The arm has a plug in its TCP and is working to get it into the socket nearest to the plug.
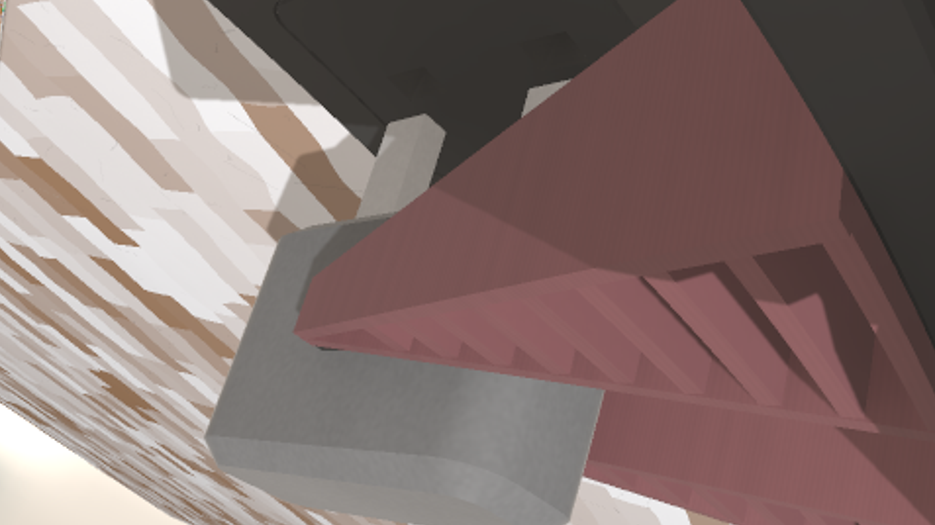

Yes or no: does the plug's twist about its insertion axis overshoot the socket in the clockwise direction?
Yes
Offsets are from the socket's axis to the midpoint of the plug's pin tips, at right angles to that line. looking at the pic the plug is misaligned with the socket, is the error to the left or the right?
to the right
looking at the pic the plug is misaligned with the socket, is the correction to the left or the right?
to the left
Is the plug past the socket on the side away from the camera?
Yes
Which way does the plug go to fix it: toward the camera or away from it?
Toward the camera, 2 mm.
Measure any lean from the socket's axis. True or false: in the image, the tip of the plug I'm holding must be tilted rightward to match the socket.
True
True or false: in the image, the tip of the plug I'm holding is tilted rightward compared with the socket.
False
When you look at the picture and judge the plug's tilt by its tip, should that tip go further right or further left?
The tip should go further right.
